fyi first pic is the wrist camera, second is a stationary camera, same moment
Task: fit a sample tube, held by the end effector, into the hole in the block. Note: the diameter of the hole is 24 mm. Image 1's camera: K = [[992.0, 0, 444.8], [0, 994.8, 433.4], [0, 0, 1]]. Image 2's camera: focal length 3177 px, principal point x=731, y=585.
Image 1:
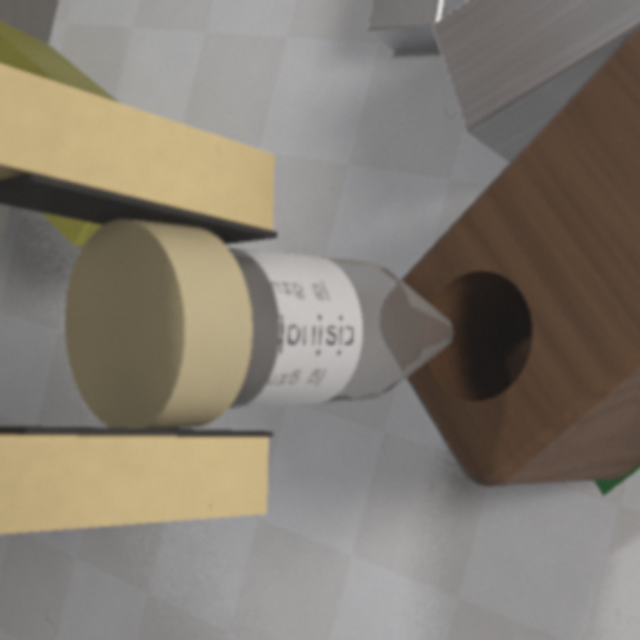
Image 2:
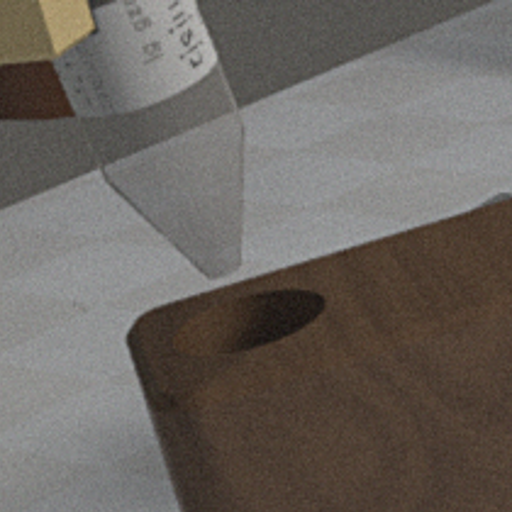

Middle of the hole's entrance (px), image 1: x=476, y=336
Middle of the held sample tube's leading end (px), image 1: x=440, y=332
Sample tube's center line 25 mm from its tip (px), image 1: x=340, y=330
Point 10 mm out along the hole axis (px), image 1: x=444, y=331
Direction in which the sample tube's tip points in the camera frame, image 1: [0.63, -0.07, 0.77]
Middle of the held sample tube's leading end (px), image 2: x=223, y=269
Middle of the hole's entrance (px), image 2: x=249, y=321
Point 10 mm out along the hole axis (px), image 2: x=231, y=262
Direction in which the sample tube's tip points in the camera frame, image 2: [0.29, 0.83, 0.48]
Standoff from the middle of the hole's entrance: 8.8 mm
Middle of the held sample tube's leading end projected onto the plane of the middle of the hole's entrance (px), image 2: x=239, y=322
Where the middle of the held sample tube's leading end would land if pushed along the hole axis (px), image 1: x=468, y=336
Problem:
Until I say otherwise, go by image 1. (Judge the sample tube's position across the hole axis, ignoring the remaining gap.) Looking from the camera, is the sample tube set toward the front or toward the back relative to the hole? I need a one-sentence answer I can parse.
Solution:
It is set toward the back.
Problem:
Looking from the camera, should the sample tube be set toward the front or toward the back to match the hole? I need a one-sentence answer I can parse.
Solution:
It should be set toward the front.
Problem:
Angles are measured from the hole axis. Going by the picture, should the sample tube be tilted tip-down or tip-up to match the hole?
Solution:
tip-down
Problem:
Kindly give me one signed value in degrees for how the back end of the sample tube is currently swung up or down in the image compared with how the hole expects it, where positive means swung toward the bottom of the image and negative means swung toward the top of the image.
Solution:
+5°
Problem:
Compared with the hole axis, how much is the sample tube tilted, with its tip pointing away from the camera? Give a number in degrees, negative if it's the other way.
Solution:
-3
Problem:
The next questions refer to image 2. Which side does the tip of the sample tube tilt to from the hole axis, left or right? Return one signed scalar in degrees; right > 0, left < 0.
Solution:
5
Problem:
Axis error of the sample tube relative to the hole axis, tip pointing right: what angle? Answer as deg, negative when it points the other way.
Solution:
5
